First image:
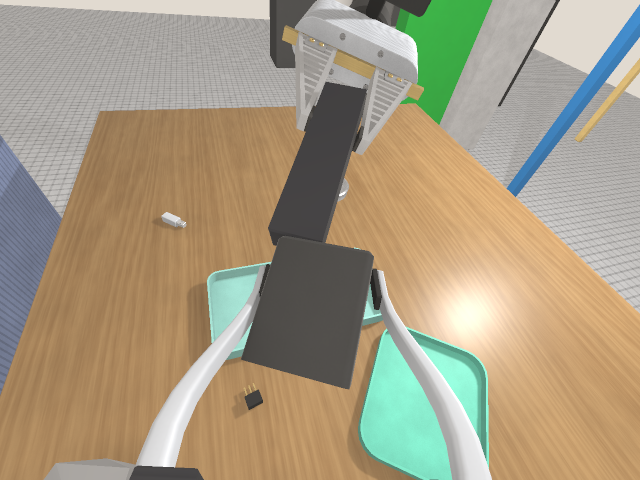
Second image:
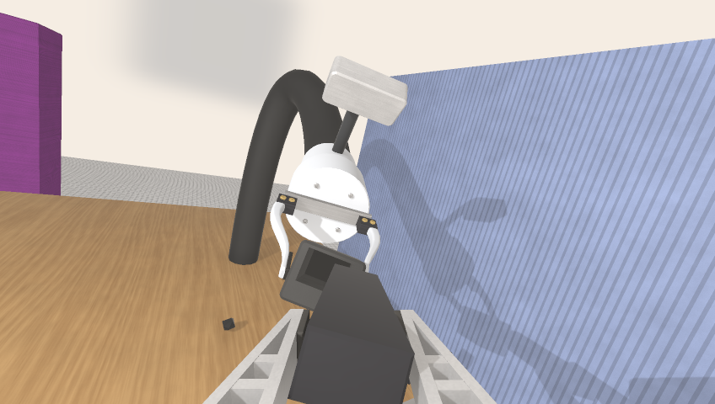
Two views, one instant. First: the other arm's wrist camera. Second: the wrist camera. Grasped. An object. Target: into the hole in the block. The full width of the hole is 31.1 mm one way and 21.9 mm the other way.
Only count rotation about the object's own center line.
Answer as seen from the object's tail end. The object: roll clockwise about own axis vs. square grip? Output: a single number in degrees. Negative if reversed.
14
